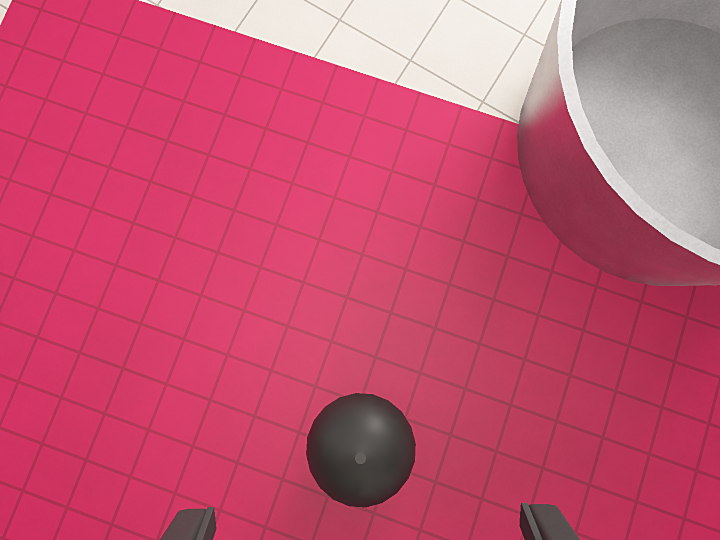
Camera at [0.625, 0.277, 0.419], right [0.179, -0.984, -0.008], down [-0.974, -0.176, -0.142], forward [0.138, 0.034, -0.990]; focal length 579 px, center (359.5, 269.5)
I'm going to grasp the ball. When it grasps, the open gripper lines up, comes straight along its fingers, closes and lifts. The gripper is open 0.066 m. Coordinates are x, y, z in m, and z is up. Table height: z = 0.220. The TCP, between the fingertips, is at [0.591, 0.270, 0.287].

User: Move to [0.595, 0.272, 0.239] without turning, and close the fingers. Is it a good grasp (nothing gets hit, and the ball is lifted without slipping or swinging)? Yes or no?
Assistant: Yes

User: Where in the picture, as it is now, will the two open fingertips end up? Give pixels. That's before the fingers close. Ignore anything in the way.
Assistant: [252, 457] and [471, 454]
